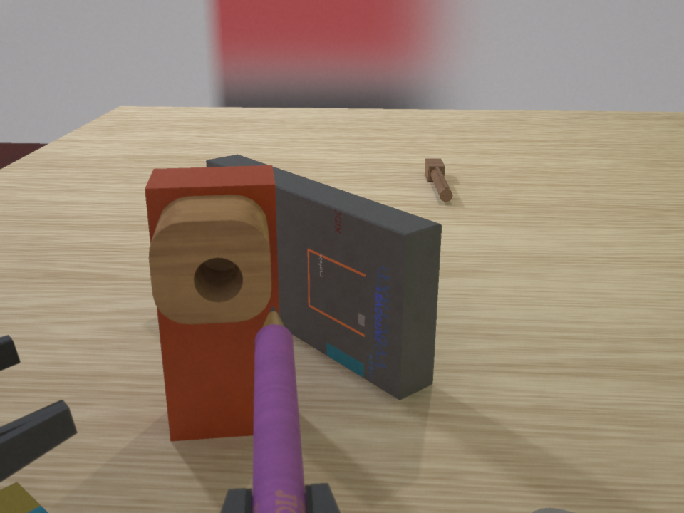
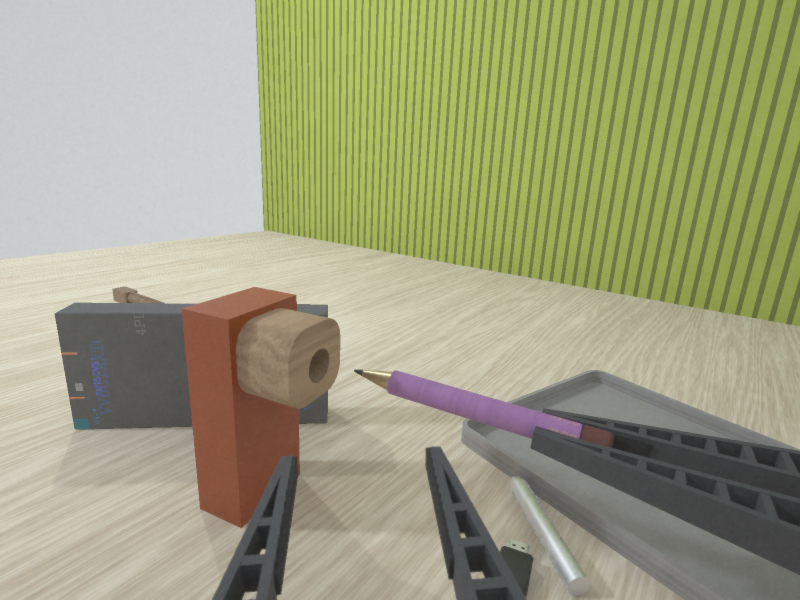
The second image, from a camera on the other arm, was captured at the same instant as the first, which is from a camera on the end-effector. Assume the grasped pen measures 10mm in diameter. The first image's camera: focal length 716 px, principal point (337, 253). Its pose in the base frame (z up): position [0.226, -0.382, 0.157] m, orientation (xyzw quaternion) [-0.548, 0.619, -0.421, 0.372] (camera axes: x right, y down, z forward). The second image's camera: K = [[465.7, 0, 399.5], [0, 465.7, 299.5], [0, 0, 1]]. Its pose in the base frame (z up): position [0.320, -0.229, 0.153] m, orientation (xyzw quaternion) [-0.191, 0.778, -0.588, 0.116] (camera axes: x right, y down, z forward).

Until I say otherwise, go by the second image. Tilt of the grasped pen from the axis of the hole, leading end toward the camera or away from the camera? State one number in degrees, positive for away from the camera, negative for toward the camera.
+1

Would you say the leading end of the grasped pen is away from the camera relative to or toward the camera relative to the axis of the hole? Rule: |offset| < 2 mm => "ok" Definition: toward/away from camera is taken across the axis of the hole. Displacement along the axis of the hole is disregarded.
Away

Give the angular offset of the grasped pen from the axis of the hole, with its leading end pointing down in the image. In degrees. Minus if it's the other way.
-2

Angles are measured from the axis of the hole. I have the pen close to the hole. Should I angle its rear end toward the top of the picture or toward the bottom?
Top
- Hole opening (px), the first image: (218, 280)
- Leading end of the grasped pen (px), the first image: (273, 308)
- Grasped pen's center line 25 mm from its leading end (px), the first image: (274, 353)
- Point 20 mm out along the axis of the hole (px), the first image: (216, 310)
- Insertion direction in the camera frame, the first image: [-0.12, -0.37, 0.92]
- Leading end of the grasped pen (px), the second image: (354, 370)
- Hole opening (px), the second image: (319, 365)
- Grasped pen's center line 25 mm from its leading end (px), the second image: (406, 386)
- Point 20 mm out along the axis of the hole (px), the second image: (362, 377)
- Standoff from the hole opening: 7 mm
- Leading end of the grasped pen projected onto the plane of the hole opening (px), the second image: (340, 366)
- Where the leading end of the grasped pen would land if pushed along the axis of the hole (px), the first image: (272, 297)

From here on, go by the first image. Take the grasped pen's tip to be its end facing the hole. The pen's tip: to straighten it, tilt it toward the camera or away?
Away, by 2°.
